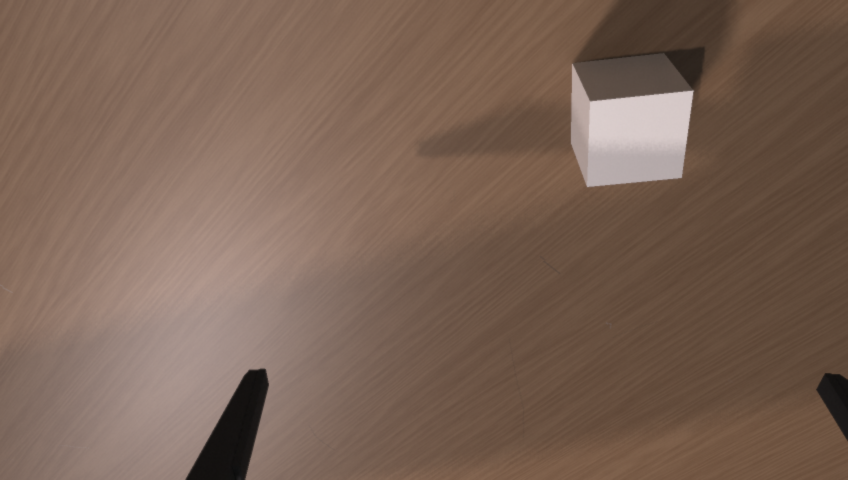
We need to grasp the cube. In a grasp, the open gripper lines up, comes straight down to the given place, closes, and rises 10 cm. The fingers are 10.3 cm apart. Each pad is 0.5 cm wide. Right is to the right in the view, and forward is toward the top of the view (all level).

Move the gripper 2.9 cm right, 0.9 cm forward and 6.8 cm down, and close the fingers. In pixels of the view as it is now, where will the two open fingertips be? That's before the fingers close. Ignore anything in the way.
[425, 155] and [820, 158]

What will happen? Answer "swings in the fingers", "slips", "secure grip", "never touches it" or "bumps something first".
secure grip

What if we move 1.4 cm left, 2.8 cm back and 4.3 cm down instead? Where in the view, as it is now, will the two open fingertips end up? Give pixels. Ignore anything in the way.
[262, 324] and [652, 327]

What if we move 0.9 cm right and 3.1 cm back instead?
[330, 474] and [810, 478]
